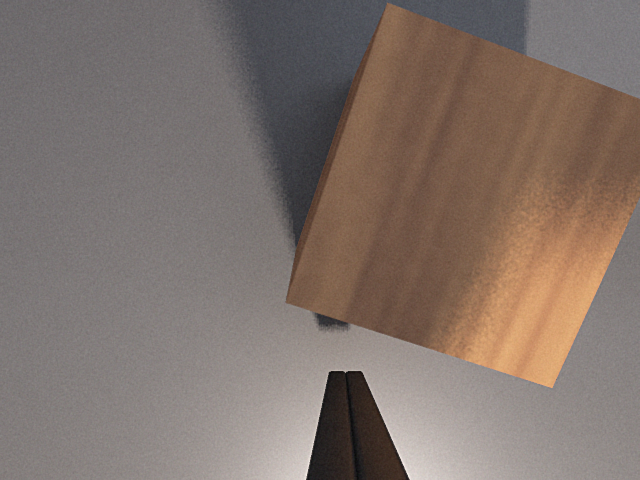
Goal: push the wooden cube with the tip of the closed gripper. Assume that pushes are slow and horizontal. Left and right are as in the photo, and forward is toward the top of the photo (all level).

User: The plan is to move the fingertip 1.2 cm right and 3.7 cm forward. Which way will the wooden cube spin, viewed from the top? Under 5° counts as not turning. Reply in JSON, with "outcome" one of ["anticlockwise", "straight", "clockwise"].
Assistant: {"outcome": "straight"}

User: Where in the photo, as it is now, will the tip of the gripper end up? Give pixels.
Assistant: (390, 261)

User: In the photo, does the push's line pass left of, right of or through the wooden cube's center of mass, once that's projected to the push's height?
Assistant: Through it

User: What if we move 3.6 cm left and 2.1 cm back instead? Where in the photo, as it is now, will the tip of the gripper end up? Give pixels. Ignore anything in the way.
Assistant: (225, 447)
